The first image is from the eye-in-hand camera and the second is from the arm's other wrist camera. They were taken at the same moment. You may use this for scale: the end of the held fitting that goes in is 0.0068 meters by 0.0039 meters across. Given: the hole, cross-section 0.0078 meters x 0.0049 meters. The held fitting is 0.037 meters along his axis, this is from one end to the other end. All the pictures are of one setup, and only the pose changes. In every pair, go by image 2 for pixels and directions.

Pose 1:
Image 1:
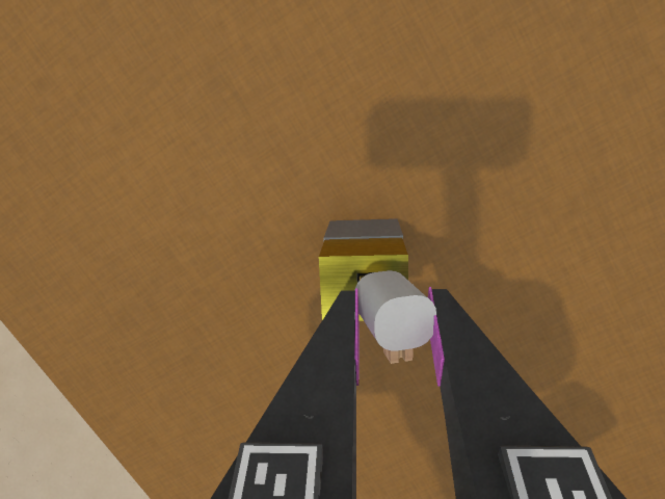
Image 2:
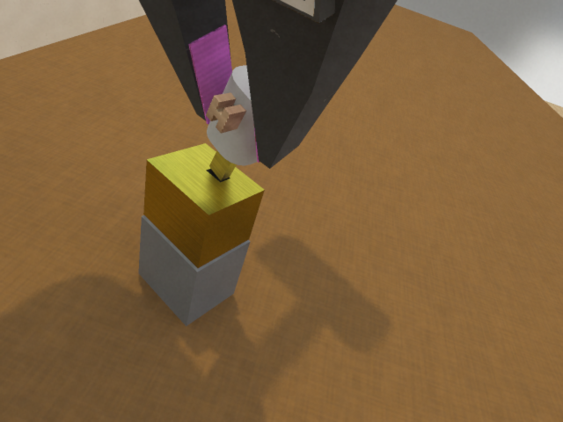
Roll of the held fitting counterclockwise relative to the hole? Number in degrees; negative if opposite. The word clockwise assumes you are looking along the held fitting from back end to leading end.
0.0

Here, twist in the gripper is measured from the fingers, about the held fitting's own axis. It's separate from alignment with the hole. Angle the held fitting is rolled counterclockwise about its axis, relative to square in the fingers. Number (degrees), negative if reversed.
-0.1

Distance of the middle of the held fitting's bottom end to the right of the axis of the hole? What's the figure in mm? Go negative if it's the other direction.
0

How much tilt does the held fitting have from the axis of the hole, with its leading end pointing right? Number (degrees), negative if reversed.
-11.5

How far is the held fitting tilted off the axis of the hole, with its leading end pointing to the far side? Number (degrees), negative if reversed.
11.4
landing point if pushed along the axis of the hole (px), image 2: (218, 174)

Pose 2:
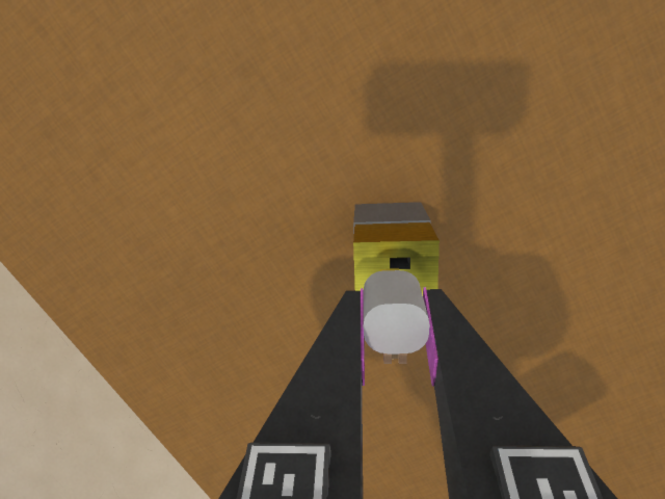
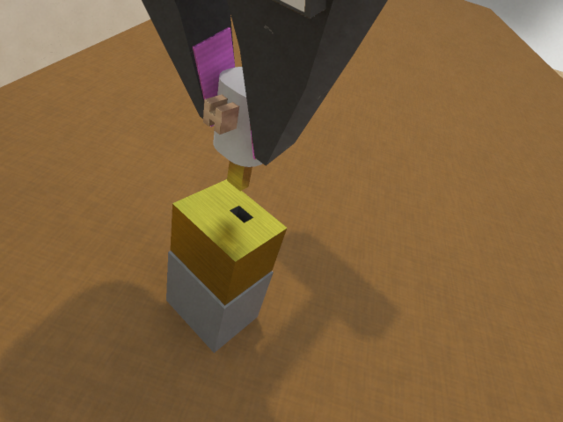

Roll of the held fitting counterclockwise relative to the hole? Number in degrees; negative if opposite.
0.0

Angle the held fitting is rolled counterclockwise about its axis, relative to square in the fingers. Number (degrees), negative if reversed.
0.0

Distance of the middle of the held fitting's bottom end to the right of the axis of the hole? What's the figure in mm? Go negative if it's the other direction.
-3

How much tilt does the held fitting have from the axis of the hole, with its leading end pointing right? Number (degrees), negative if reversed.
1.6

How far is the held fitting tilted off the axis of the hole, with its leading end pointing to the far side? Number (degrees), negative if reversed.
1.8
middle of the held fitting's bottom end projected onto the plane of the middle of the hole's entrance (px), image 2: (233, 206)

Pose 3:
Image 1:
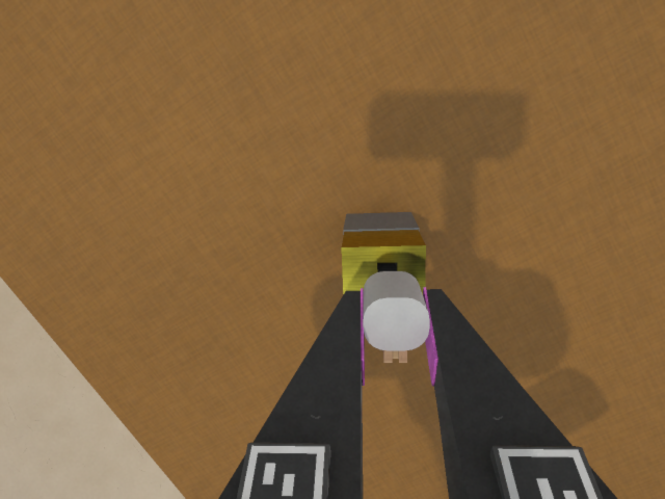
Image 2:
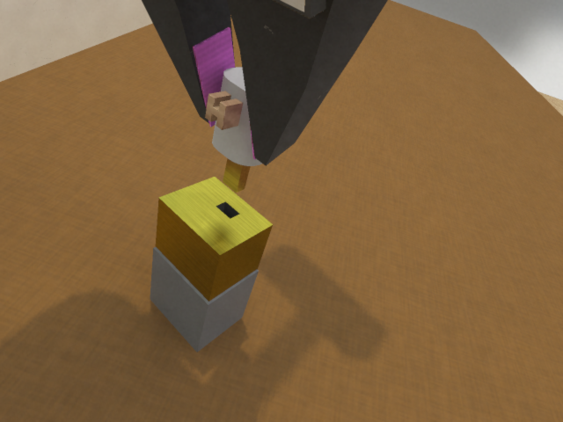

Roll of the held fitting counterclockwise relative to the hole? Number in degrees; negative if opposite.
0.0

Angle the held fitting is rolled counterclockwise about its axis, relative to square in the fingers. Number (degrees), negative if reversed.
0.0

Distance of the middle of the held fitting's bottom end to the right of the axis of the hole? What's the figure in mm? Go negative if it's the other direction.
0

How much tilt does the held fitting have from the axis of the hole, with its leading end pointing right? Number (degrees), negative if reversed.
0.0

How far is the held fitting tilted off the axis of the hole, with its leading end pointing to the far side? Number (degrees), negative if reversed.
0.0
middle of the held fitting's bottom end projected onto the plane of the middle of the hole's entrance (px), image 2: (227, 210)

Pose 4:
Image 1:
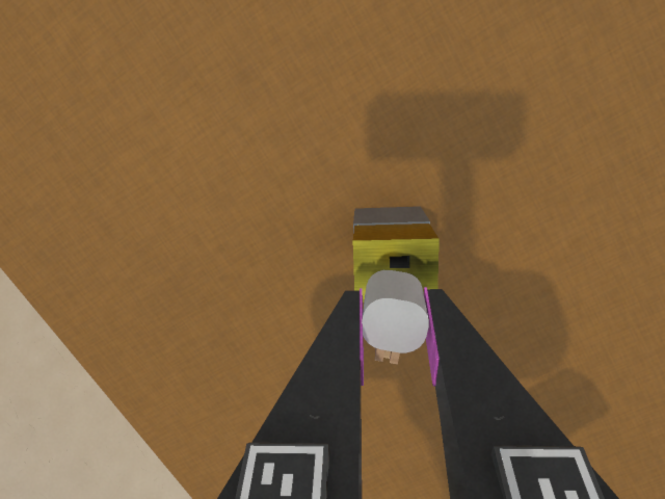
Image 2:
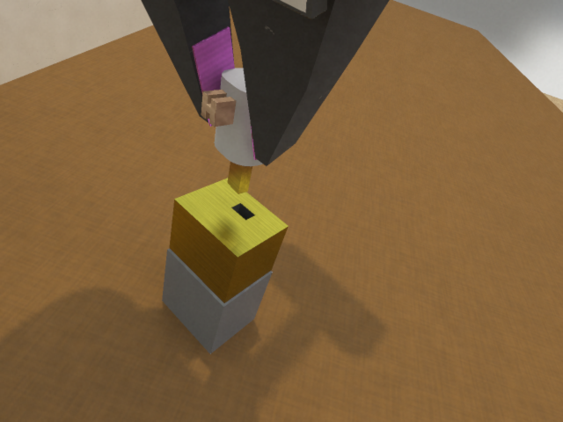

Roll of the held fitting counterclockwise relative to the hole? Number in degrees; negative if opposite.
-10.4

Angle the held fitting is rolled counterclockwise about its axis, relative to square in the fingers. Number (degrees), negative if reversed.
-10.4

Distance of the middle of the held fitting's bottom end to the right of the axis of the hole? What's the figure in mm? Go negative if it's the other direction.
-4

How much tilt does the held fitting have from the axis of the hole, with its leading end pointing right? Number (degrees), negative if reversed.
3.2

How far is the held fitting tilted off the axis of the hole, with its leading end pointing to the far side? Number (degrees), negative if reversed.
-0.5
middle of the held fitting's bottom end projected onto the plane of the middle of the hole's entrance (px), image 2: (232, 208)

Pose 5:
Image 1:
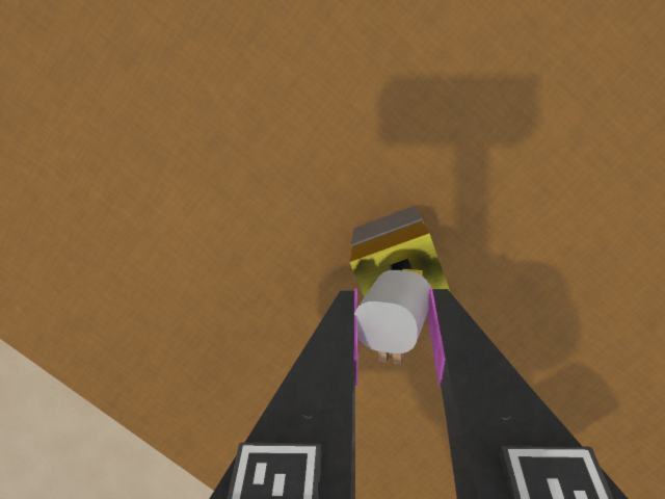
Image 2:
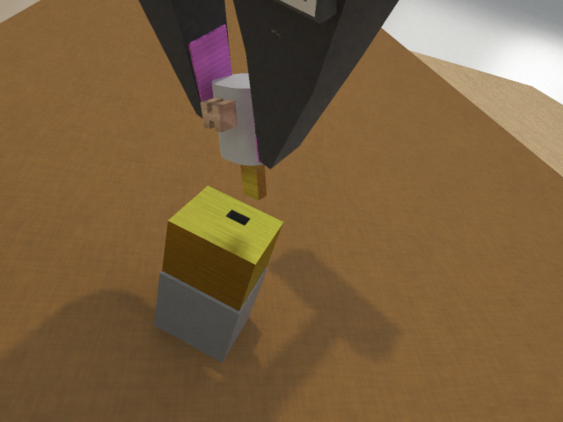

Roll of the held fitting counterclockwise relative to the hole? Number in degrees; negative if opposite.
-18.1

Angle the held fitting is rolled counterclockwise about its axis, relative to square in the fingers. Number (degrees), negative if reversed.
2.4

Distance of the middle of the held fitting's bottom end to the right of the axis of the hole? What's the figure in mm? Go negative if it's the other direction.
4

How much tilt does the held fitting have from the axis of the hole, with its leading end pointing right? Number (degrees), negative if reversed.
18.2

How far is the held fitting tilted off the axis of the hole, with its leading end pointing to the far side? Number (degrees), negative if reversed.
-5.1
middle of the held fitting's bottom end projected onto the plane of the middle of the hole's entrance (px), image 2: (247, 222)

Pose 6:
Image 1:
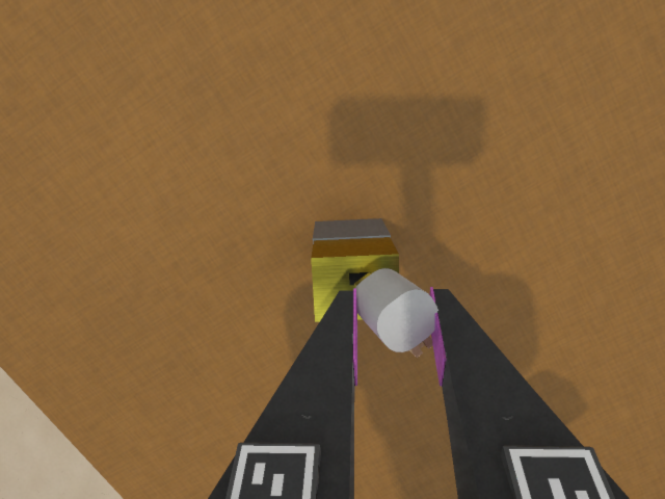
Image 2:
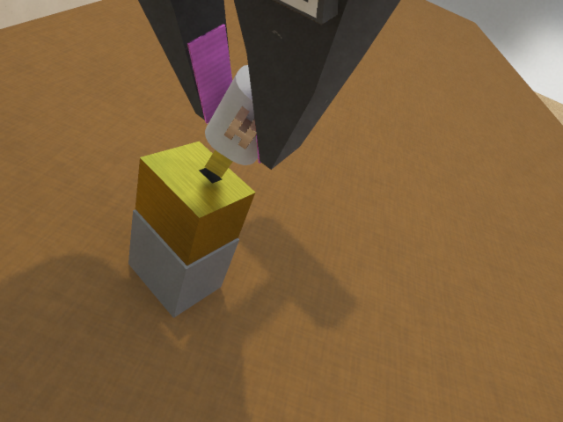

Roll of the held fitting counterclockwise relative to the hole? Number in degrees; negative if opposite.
30.2

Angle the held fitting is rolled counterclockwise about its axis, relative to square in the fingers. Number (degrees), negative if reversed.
30.6

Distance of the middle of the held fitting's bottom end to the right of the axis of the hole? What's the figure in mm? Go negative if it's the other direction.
1

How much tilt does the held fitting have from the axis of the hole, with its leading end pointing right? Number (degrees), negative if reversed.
-12.7

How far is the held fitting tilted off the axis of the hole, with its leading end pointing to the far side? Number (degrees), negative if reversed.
9.2
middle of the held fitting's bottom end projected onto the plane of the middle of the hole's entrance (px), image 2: (212, 177)
